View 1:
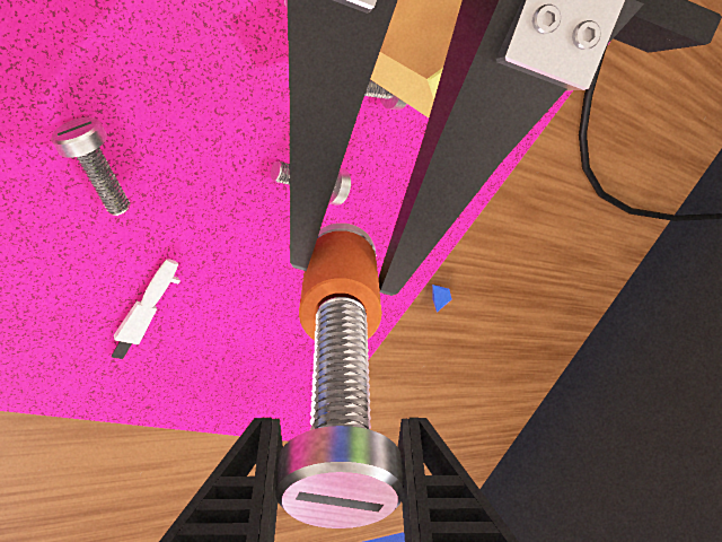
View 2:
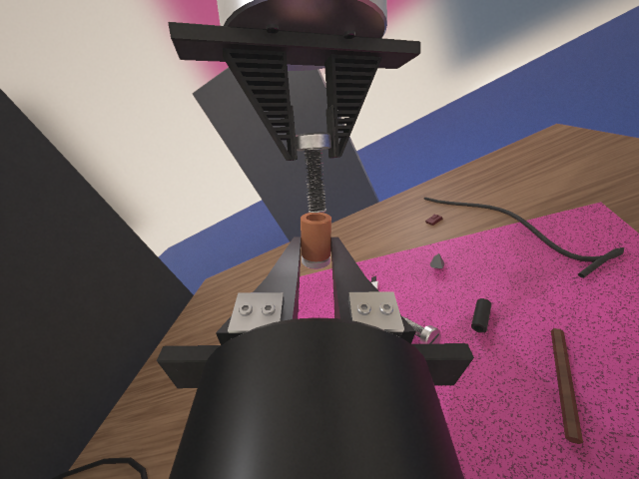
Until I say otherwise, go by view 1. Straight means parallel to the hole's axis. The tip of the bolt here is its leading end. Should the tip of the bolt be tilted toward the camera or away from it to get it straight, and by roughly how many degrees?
Away from the camera, 13°
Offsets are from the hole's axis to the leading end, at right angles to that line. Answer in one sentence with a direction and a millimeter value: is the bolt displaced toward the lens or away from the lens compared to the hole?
It is displaced 3.5 mm toward the lens.
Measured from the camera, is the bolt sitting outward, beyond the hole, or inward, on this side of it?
Inward
